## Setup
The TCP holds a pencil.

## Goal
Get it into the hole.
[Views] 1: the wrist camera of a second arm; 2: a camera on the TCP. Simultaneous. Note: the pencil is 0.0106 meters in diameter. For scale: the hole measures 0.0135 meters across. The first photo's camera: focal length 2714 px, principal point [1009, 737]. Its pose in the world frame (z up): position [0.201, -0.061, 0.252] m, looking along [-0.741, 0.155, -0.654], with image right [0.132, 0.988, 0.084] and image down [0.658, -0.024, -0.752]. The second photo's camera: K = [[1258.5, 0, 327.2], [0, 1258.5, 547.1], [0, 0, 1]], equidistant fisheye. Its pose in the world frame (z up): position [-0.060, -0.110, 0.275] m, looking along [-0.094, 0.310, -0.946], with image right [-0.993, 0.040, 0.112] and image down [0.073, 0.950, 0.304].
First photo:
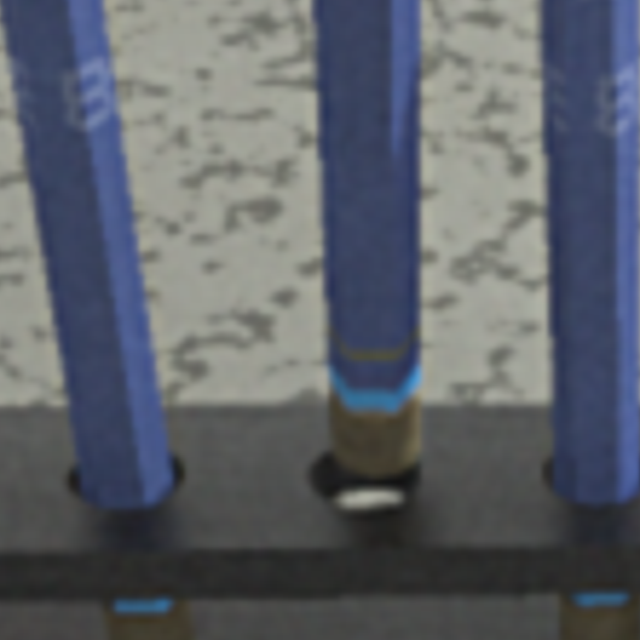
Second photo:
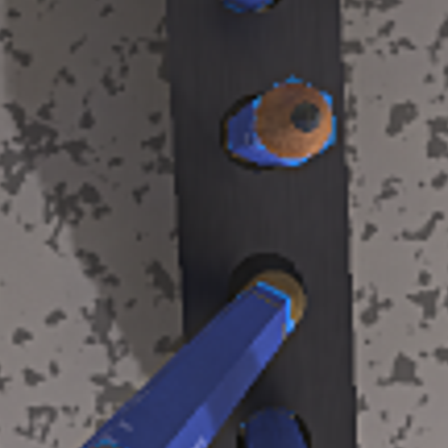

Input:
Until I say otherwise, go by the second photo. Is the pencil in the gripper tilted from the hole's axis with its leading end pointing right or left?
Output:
right
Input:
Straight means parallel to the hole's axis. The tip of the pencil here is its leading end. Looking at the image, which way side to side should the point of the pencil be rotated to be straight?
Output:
Left
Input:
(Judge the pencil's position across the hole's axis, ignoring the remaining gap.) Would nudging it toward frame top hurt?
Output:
No
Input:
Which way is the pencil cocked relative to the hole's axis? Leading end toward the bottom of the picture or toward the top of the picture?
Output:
up
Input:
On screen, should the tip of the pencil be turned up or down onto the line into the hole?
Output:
down
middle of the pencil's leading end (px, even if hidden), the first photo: [375, 448]
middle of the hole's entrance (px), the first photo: [364, 473]
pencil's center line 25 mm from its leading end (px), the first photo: [372, 302]
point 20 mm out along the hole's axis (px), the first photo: [352, 333]
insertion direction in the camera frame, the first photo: [-0.08, 0.75, 0.65]
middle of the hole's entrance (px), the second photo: [265, 290]
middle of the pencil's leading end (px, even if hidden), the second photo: [275, 300]
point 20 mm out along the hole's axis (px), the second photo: [273, 303]
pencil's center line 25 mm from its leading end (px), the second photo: [249, 329]
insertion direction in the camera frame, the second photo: [-0.11, -0.30, 0.95]
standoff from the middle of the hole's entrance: 0.003 m
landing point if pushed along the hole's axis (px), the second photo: [274, 298]
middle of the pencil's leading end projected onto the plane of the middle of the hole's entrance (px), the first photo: [377, 467]
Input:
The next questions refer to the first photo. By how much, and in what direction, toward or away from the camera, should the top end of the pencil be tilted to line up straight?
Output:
13.9° away from the camera
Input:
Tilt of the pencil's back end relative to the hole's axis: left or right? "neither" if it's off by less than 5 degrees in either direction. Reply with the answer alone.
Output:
neither
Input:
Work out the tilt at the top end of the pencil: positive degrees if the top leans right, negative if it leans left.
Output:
+2.3°
